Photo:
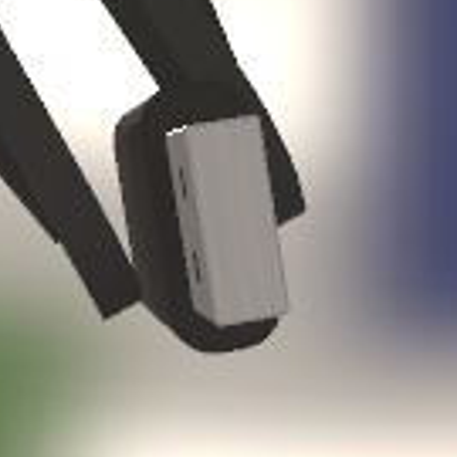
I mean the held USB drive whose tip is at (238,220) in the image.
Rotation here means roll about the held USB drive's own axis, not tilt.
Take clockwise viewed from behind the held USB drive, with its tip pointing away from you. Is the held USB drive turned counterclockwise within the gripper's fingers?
yes
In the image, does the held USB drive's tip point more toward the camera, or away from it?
toward
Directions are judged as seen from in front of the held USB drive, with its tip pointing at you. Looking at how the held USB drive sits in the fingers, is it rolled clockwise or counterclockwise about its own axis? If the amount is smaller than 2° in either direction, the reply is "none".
clockwise
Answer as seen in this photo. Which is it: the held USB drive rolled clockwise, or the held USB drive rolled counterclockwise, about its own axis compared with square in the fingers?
clockwise
